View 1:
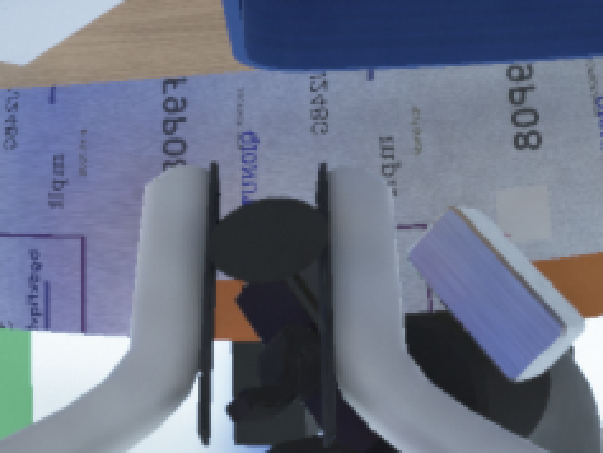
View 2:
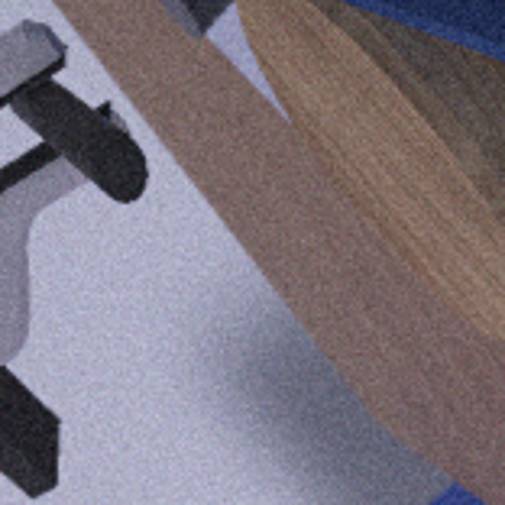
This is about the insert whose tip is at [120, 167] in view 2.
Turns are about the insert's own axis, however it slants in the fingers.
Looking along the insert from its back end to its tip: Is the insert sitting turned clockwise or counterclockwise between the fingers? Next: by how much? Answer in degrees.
16 degrees counterclockwise
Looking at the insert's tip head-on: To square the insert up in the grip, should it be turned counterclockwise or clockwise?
Counterclockwise
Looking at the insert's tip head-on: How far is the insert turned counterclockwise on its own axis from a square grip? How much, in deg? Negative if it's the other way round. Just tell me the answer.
-16
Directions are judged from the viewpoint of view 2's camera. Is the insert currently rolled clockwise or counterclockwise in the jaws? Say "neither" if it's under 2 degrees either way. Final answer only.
Clockwise
